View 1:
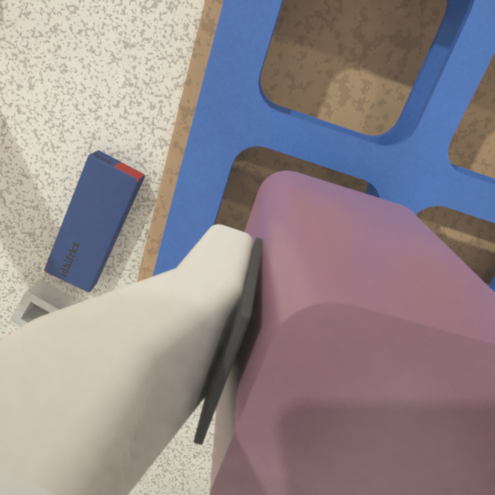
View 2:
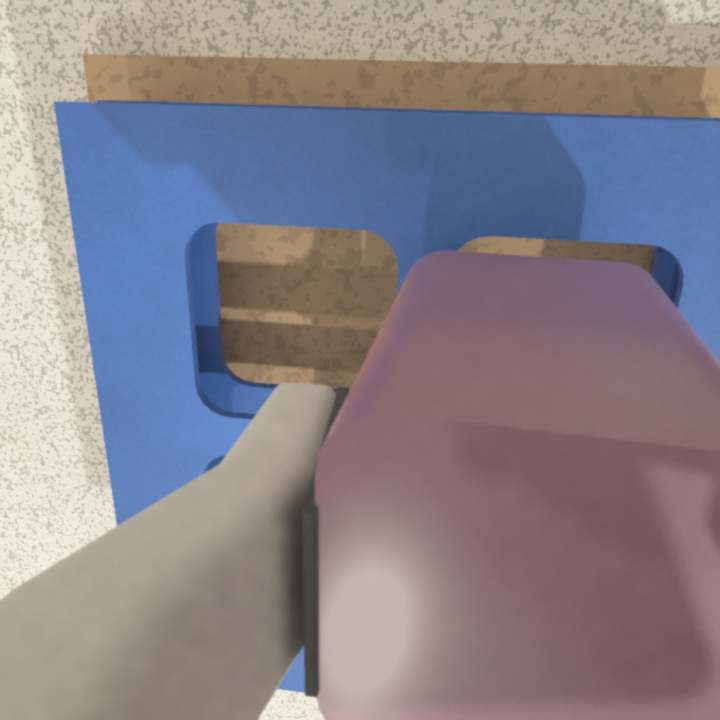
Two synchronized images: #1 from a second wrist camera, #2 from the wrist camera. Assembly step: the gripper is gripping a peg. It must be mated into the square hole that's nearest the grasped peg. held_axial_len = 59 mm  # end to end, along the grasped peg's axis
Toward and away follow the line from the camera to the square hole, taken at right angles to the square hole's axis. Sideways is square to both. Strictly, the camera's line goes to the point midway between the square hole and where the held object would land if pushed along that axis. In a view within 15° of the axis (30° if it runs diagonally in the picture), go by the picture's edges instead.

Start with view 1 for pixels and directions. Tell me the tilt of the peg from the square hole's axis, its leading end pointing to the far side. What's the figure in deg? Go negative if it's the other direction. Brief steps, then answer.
Leading end at (318, 262)
50 mm back along its center line: (368, 408)
If it were straight, that would be at (347, 403)
The difference has a component of 7.0 px to the far side
At about 5.13 px/mm, that's 7.0 / 5.13 = 1.4 mm
Its back end leans asin(1.4 / 50) = 2° that way, so its leading end points to the near side
So: -2
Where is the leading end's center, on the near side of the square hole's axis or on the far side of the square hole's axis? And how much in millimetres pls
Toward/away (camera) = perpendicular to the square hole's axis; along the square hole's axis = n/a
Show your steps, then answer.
View 1: leading end at (318, 262), square hole at (288, 233)
View 2: leading end at (518, 372), square hole at (552, 348)
Let g be the gap along the axis, d the offset away from view 1's camera, and s the offset to the right in view 1
s ≈ 6.7 mm
In view 1 it looks 8.0 mm out along the axis: 0.37 g + 0.93 d - 0.07 s = 8.0
In view 2 it looks 1.9 mm out along the axis: 0.39 g - 0.92 d + 0.02 s = 1.9
Solving: g = 13.4 mm, d = 3.8 mm
So: Far side, 3.8 mm
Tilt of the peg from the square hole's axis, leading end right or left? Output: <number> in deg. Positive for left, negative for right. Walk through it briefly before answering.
Leading end at (318, 262)
50 mm back along its center line: (368, 408)
If it were straight, that would be at (347, 403)
The difference has a component of 20.2 px right
At about 6.71 px/mm, that's 20.2 / 6.71 = 3.0 mm
Its back end leans asin(3.0 / 50) = 3° that way, so its leading end points left
So: 3
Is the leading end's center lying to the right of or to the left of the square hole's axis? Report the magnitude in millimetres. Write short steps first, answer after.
Leading end at (318, 262), square hole at (288, 233)
Gap along the axis ≈ 13.4 mm
Pushed straight in, it lands at (313, 242)
Its miss has a component of 23.9 px right
Scale that way ≈ 3.59 px/mm
Offset = 23.9 / 3.59 = 6.7 mm
So: Right, 6.7 mm
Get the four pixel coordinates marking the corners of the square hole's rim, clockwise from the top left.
(239, 138), (389, 188), (330, 314), (198, 274)
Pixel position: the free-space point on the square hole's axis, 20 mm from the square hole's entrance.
(290, 264)
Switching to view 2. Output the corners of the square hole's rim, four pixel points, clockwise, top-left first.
(451, 234), (691, 246), (645, 453), (435, 435)
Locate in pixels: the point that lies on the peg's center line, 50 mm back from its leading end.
(529, 567)
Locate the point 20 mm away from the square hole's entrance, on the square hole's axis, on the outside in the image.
(570, 394)
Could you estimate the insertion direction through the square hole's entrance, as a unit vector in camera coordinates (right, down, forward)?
[0.13, -0.38, 0.91]
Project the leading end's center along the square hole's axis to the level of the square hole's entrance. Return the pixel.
(511, 344)
